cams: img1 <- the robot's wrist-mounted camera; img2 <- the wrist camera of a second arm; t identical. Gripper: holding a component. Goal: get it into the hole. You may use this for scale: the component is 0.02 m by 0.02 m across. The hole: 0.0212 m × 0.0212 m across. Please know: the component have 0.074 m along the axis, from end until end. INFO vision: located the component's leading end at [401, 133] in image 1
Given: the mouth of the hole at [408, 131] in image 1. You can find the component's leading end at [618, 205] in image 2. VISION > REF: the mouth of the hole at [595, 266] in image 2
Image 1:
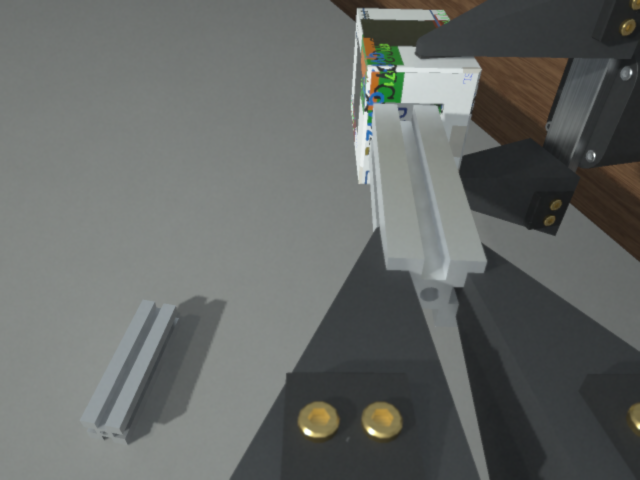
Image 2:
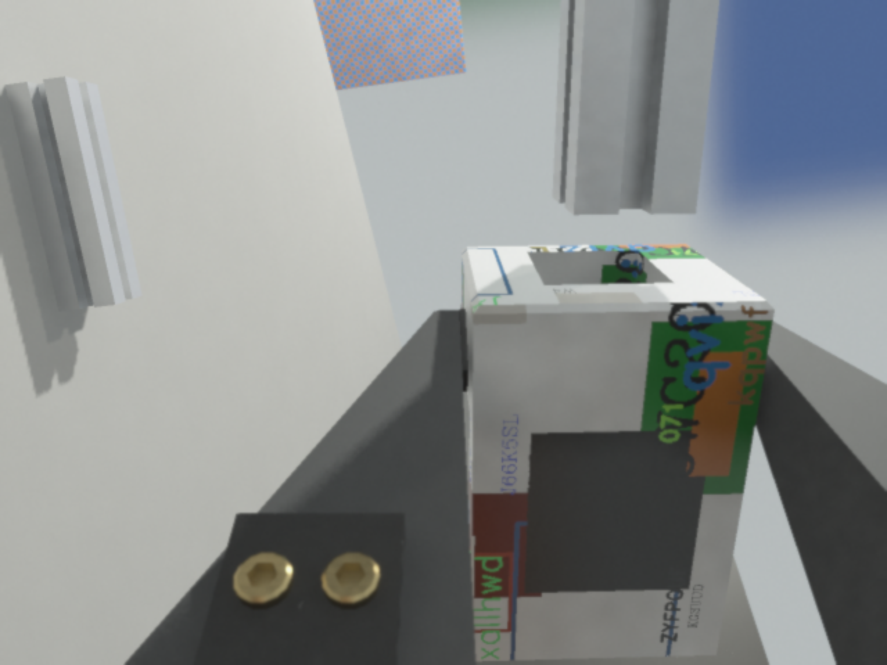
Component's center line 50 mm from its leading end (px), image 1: [417, 226]
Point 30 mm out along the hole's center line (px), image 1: [421, 178]
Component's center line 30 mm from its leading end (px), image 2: [632, 18]
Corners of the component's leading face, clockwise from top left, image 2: [552, 197], [657, 196], [695, 213], [573, 215]
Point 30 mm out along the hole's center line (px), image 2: [608, 84]
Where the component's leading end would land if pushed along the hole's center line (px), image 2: [614, 259]
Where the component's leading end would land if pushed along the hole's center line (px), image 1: [398, 119]
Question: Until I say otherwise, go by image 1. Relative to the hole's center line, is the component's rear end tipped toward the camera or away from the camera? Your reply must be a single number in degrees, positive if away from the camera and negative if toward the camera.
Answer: -1
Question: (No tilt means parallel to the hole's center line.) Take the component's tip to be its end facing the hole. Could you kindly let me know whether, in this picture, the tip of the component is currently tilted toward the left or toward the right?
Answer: The tip is tilted toward the right.
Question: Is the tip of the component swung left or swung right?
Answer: It's swung right.
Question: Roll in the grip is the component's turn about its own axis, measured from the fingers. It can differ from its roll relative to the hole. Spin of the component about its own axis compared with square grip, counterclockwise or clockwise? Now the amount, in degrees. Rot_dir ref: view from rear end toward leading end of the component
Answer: 0 degrees
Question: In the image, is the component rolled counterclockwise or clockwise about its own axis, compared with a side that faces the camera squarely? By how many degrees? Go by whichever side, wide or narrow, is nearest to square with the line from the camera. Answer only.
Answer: Clockwise, 16 degrees
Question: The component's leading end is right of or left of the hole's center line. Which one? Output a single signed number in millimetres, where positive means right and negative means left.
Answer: -2.4
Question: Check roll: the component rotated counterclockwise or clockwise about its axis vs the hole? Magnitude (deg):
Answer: 0 degrees
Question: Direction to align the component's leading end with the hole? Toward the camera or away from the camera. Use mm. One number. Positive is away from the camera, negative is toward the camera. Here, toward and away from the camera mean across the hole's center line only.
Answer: +5.6
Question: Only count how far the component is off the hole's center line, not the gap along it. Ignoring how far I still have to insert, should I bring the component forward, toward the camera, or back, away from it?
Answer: I should bring it back.
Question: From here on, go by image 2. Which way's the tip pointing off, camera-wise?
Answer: Toward the camera.
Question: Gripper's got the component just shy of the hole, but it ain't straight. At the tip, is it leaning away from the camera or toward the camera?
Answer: Toward
